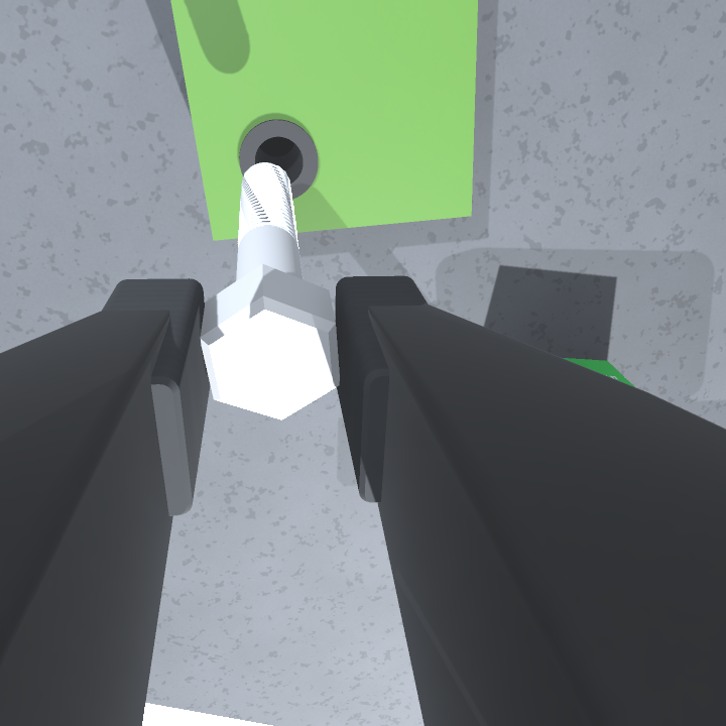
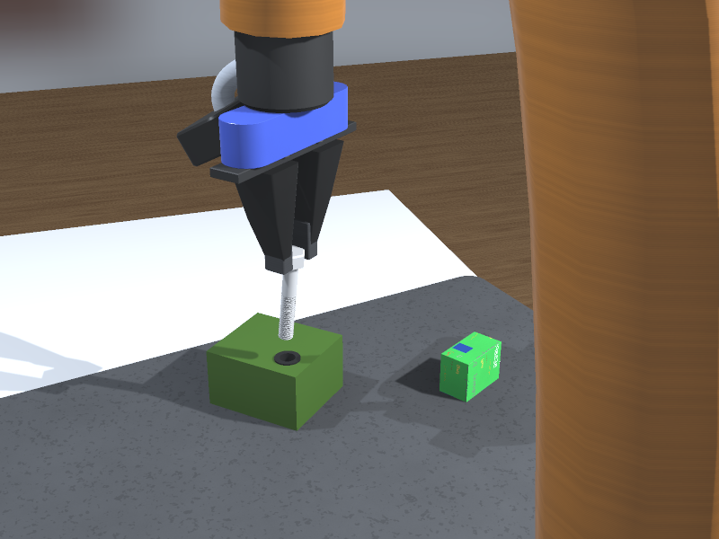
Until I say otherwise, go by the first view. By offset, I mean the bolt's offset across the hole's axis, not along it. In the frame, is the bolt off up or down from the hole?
down
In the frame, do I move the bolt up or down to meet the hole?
up
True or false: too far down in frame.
True
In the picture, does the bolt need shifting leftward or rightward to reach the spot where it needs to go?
It needs shifting rightward.
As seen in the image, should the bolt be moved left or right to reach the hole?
Right
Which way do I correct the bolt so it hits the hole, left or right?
right
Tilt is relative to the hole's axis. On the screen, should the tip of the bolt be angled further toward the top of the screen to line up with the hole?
No
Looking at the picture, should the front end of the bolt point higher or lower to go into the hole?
lower
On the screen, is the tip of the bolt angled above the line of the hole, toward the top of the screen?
Yes
